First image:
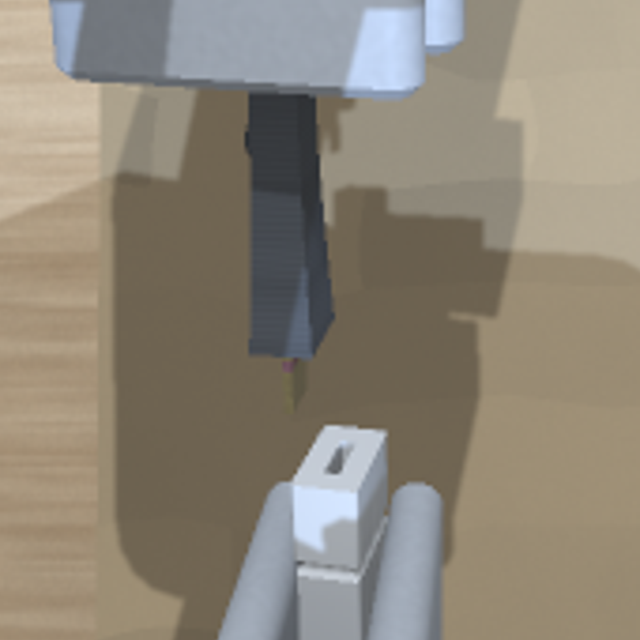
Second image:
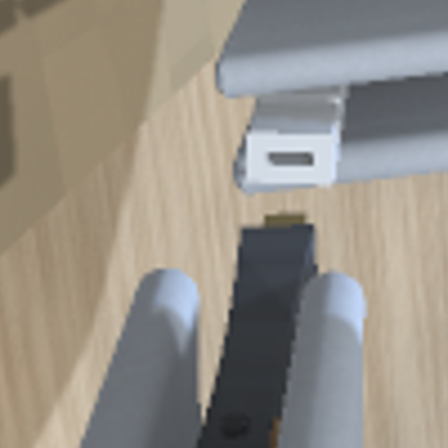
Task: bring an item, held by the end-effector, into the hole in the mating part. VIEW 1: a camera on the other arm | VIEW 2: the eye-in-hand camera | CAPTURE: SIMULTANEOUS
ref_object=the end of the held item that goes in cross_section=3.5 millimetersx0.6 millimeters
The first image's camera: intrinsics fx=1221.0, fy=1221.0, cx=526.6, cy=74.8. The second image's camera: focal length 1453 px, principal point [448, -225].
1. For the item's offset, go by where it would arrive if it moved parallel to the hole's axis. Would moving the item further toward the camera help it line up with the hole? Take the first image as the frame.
Yes
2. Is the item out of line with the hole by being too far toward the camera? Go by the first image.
No
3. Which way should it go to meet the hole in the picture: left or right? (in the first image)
Right
